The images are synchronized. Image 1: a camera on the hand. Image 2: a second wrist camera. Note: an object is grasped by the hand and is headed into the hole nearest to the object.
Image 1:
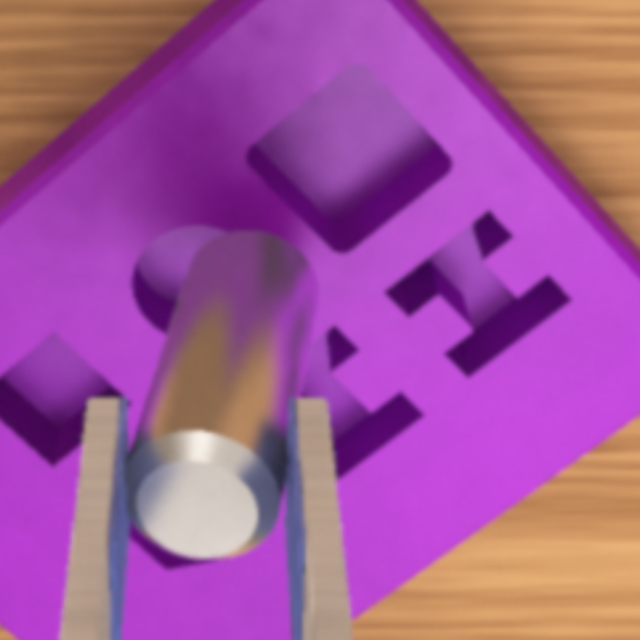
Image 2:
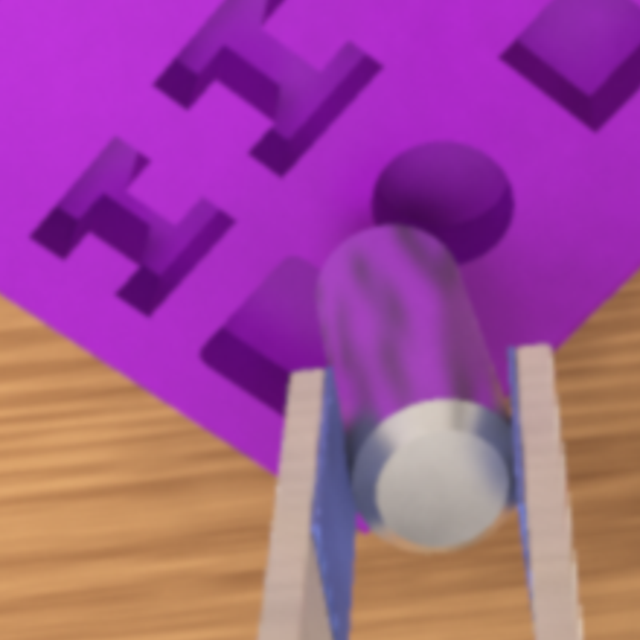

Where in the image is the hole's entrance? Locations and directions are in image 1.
(196, 284)
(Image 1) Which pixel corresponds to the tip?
(254, 280)
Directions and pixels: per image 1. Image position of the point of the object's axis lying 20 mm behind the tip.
(230, 375)
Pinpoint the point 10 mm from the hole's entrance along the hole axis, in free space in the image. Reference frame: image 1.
(196, 323)
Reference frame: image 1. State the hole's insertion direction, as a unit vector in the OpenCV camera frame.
[-0.01, -0.42, 0.91]
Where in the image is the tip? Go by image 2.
(386, 284)
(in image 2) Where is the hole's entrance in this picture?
(442, 205)
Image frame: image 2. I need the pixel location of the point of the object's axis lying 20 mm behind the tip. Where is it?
(409, 369)
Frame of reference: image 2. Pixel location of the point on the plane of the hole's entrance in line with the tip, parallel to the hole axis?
(388, 248)
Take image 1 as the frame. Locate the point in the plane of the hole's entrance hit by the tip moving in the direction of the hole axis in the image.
(252, 250)
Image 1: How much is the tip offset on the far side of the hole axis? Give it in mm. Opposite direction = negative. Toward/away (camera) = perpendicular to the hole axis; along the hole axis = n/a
-4.7
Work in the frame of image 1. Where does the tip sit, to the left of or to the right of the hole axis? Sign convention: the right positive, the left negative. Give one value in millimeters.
7.0
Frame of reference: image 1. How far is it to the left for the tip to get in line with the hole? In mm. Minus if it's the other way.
7.0
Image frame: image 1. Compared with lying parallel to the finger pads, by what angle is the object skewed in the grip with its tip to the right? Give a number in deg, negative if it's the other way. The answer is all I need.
9
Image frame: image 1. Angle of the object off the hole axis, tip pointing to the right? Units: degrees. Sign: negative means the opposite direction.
9
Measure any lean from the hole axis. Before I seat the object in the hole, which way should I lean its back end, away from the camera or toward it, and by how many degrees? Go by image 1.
Toward the camera, by 4 degrees.
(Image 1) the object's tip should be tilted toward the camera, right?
no
